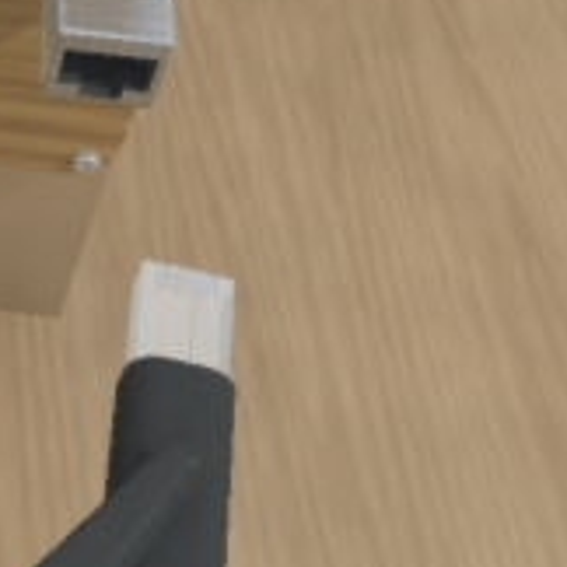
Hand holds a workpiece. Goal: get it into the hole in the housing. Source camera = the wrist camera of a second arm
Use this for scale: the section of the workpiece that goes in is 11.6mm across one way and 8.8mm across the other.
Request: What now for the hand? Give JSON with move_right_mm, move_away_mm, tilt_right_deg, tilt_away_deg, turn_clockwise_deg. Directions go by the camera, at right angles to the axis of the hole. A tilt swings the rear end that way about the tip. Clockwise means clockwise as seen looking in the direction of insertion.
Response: {"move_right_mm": -8.9, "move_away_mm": -15.7, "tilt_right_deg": 6, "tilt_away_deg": 1, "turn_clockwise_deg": -1}
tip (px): (183, 281)
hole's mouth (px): (106, 71)
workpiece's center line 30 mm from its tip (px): (165, 498)
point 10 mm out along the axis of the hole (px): (107, 132)
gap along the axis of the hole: 22.6 mm
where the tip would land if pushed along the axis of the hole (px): (176, 140)
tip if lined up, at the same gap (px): (109, 214)
